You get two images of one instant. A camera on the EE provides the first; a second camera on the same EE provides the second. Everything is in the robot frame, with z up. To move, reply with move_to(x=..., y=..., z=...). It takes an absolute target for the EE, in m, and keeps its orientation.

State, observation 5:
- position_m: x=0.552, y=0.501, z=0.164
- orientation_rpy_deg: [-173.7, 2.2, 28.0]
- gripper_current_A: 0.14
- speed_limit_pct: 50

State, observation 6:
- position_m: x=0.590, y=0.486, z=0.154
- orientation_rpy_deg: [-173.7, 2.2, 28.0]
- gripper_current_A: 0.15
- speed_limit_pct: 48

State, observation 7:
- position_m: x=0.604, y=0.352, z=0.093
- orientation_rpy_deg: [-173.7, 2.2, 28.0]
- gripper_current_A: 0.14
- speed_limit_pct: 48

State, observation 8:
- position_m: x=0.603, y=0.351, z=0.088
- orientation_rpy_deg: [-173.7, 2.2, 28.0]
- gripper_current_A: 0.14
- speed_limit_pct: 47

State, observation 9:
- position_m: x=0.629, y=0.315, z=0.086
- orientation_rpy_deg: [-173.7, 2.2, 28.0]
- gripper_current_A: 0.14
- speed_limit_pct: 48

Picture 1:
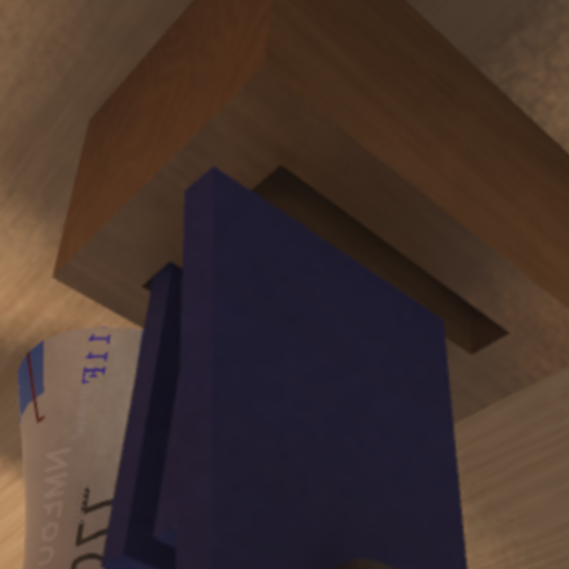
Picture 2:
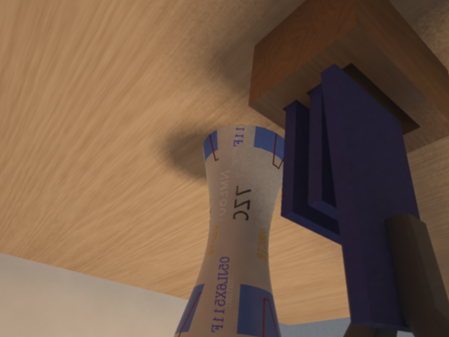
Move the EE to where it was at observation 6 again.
move_to(x=0.590, y=0.486, z=0.154)
